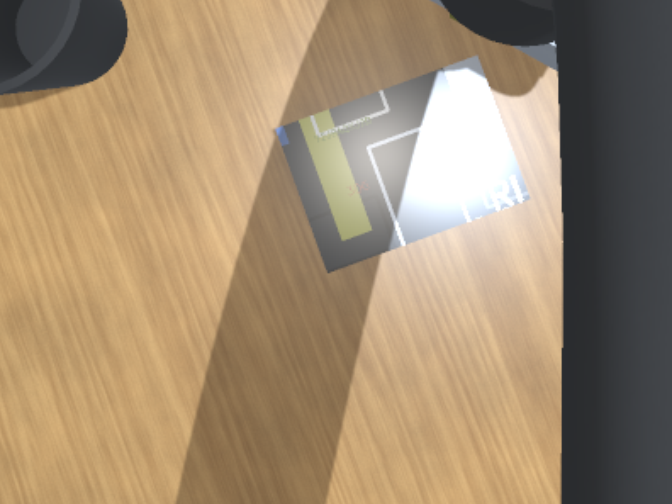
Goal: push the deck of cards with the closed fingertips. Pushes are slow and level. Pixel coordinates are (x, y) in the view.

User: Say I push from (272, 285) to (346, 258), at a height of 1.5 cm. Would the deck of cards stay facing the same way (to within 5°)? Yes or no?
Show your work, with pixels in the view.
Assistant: In the view, it goes mostly right.
The center of mass is at (401, 163).
The push's line passes below the center of mass.
Pushing right, below the center of mass, turns it counterclockwise.
Answer: No
